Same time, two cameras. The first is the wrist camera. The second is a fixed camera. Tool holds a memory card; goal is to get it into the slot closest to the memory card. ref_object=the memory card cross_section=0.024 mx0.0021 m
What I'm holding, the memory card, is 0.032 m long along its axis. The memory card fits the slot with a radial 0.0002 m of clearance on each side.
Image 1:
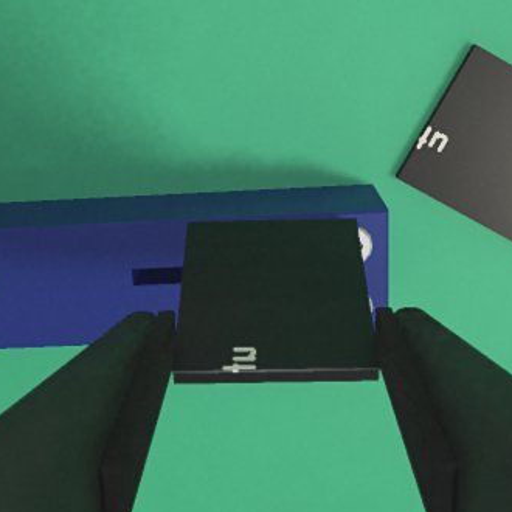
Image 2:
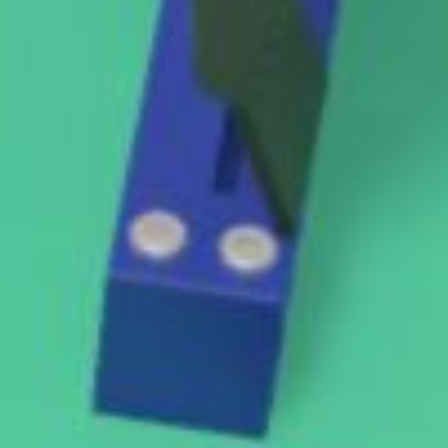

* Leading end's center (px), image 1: x=271, y=225
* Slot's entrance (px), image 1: x=212, y=274
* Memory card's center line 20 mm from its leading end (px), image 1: x=274, y=312
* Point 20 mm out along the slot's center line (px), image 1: x=203, y=314
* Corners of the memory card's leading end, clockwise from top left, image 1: x=187, y=220, x=356, y=217, x=355, y=229, x=188, y=233
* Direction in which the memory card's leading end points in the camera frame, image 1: [0.02, -0.65, 0.76]
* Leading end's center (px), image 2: x=304, y=157
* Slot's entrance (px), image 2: x=238, y=111
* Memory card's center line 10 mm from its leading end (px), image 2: x=279, y=90
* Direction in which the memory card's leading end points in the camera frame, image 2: [0.32, 0.69, 0.65]
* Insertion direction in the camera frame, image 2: [-0.03, 0.68, 0.73]
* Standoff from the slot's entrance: 4.0 mm
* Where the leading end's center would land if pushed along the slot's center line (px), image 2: x=301, y=184
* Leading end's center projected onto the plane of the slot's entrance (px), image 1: x=271, y=219
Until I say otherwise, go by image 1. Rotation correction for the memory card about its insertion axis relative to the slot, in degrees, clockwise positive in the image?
-2
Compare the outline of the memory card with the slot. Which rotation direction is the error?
Clockwise
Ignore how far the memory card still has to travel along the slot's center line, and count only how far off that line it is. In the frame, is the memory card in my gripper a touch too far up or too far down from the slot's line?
up
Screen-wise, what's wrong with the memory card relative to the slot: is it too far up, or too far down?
It's too far up on the screen.
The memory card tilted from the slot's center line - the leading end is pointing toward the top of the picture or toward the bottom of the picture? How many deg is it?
21° up
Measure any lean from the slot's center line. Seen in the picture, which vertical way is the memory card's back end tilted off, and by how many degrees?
Down, 21°
